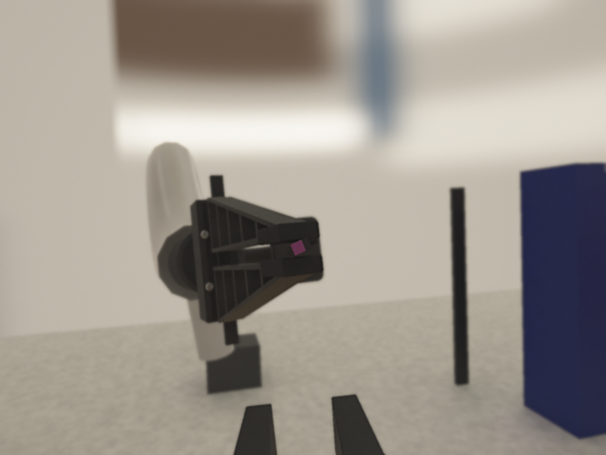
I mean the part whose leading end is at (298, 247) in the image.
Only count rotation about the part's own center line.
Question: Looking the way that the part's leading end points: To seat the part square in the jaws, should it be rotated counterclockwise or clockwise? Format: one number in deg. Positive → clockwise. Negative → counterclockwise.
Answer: -18.2
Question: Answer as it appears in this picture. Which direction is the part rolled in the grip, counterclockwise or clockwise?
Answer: counterclockwise
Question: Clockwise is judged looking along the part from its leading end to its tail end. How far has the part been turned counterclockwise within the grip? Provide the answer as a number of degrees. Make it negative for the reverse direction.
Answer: 18.2
